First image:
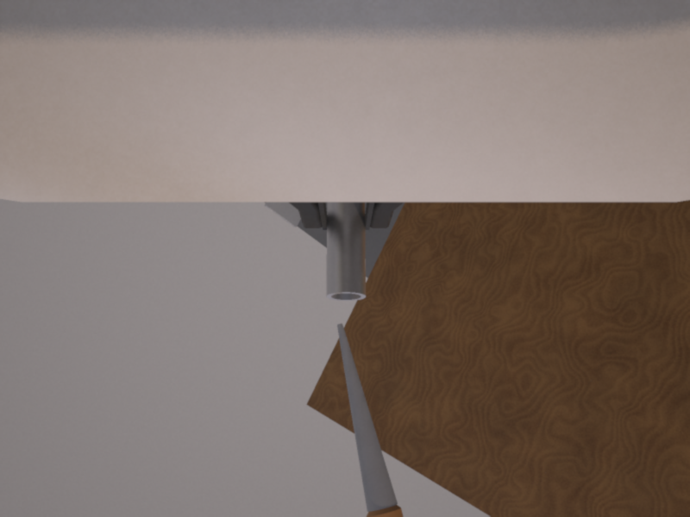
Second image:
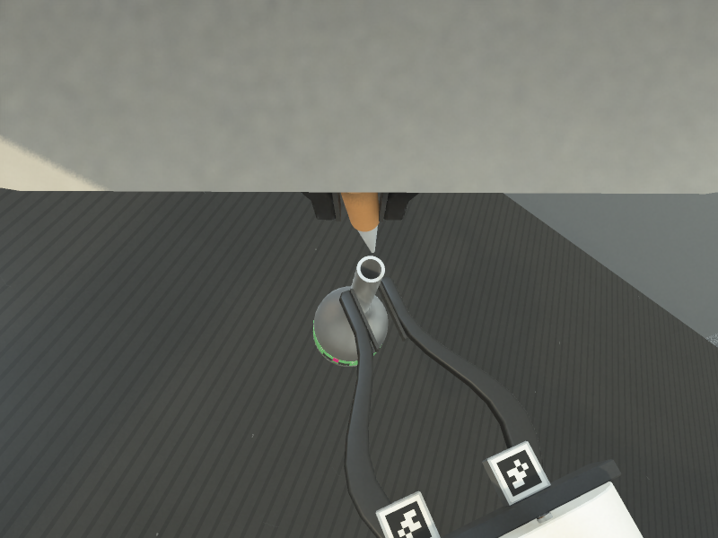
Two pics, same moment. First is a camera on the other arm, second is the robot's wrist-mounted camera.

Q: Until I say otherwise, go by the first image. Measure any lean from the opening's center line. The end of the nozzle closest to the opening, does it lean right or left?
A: It leans left.
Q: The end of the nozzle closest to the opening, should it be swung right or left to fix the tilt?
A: It should be swung right.
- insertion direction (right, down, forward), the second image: [-0.10, 0.34, 0.94]
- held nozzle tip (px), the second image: [372, 250]
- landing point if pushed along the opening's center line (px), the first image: [339, 300]
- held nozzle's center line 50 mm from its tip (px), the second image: [364, 213]
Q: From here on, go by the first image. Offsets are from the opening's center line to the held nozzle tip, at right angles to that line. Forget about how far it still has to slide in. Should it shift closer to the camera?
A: Yes
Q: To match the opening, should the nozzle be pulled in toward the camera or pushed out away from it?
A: Pulled in
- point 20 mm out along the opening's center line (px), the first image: [346, 373]
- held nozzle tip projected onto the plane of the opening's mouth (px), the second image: [370, 257]
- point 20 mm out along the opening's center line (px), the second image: [378, 249]
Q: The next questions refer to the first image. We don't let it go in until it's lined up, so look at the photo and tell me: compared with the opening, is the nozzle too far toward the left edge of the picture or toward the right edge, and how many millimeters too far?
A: Toward the left edge, 1.7 mm
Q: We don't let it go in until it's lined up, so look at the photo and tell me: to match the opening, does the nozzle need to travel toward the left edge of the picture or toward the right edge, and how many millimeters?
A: Toward the right edge, 1.7 mm
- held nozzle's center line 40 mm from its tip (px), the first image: [376, 480]
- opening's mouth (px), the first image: [346, 296]
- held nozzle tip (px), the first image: [339, 324]
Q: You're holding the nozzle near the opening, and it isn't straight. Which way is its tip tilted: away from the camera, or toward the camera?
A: away
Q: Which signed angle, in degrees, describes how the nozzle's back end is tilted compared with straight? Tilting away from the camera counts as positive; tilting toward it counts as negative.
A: -6°
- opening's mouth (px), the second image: [370, 269]
